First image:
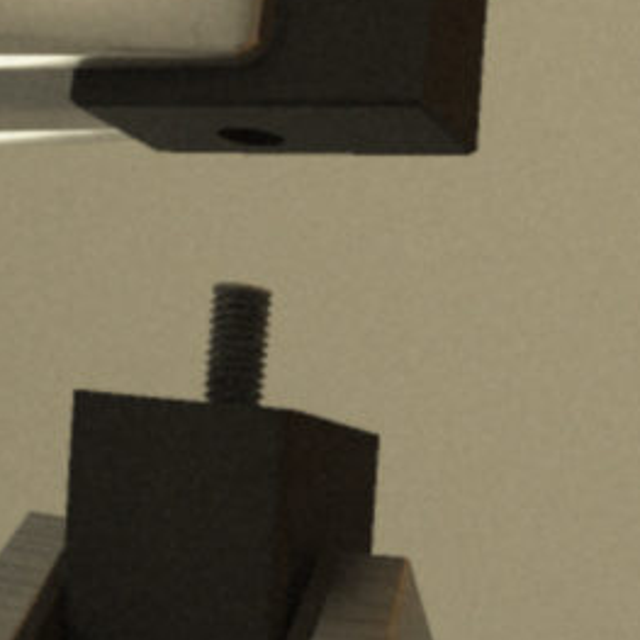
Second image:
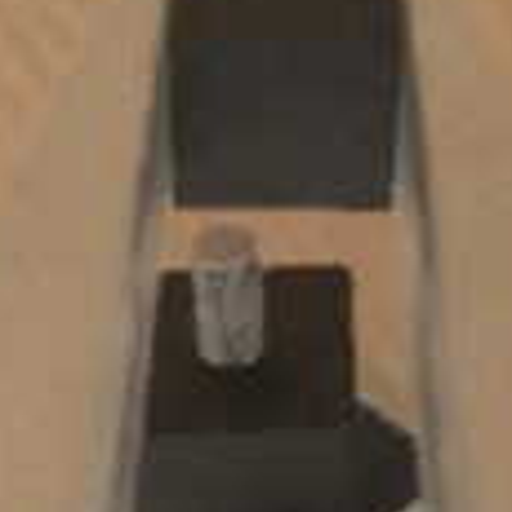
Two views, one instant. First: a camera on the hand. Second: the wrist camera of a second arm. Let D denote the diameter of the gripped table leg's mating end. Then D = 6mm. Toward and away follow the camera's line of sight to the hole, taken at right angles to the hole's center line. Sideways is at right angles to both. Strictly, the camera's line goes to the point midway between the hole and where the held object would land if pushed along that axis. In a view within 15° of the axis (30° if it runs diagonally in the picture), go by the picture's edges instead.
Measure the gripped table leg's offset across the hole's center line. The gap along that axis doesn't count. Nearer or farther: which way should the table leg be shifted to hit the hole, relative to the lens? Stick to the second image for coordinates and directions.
Farther

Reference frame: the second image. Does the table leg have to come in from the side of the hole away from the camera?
No

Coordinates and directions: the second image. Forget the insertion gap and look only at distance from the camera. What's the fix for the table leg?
Move it away from the camera.

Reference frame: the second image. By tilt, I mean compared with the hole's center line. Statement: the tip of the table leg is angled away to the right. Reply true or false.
false

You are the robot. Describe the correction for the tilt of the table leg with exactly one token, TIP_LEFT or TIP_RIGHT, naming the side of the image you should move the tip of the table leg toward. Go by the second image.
TIP_RIGHT

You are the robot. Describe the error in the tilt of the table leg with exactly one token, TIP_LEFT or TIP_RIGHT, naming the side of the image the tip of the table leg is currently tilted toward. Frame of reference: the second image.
TIP_LEFT

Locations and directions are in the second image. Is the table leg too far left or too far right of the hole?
left

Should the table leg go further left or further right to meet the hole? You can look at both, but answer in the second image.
right

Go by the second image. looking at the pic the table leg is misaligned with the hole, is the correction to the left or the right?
to the right
